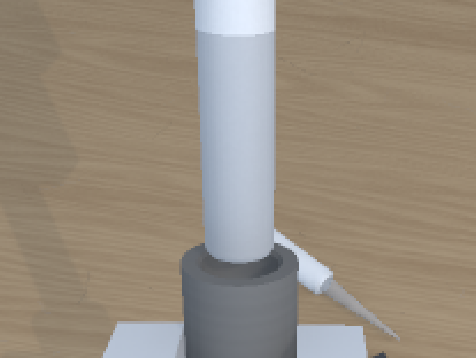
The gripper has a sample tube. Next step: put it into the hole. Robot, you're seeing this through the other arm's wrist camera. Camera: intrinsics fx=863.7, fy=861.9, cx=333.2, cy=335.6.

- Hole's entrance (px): (239, 260)
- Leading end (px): (239, 249)
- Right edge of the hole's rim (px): (278, 260)
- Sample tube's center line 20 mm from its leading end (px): (237, 140)
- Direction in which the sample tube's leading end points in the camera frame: [-0.04, 0.87, 0.49]
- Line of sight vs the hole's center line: 66°
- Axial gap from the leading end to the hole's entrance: 1.0 mm
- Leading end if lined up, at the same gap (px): (239, 255)
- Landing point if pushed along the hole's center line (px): (239, 255)
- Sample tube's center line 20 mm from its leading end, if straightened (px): (237, 140)
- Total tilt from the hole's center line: 0°
